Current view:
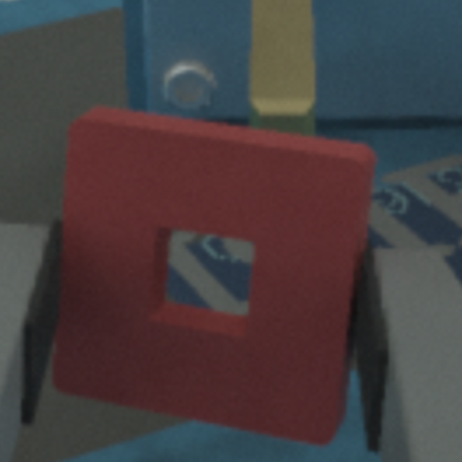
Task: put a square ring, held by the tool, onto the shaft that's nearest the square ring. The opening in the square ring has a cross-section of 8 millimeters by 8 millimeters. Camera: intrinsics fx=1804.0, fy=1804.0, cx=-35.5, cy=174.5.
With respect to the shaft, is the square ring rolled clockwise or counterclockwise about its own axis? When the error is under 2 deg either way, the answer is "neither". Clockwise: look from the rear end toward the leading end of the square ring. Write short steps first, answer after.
Across its leading end, its midline runs from x=79, y=240 to x=361, y=289
Matched to the shaft, that would run from x=78, y=249 to x=361, y=279
So it's rolled about 4° clockwise
So: clockwise

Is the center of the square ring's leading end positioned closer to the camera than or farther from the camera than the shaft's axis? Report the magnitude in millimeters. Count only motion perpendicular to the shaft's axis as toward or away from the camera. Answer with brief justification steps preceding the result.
Leading end at x=216, y=264, shaft at x=282, y=132
Gap along the axis ≈ 28.7 mm
Pushed straight on, it lands at x=224, y=101
Its miss has a component of 29.9 px closer to the camera
Scale that way ≈ 9.2 px/mm
Offset = 29.9 / 9.2 = 3.2 mm
So: closer, 3.2 mm

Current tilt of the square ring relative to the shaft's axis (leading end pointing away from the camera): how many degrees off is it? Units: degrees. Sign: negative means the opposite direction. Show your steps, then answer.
Leading end at x=216, y=264
10 mm back along its center line: x=183, y=301
If it were straight, that would be at x=212, y=333
The difference has a component of 27.2 px closer to the camera
At about 10.71 px/mm, that's 27.2 / 10.71 = 2.5 mm
Its rear end leans asin(2.5 / 10) = 14° that way, so its leading end points farther from the camera
So: +14

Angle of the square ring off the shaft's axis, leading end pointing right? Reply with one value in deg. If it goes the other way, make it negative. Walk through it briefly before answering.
Leading end at x=216, y=264
10 mm back along its center line: x=183, y=301
If it were straight, that would be at x=212, y=333
The difference has a component of 29.6 px left
At about 13.05 px/mm, that's 29.6 / 13.05 = 2.3 mm
Its rear end leans asin(2.3 / 10) = 13° that way, so its leading end points right
So: +13
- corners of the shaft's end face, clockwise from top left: x=260, y=113, x=305, y=113, x=304, y=152, x=260, y=152
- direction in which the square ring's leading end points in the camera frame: [0.38, -0.24, 0.89]
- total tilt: 20 deg
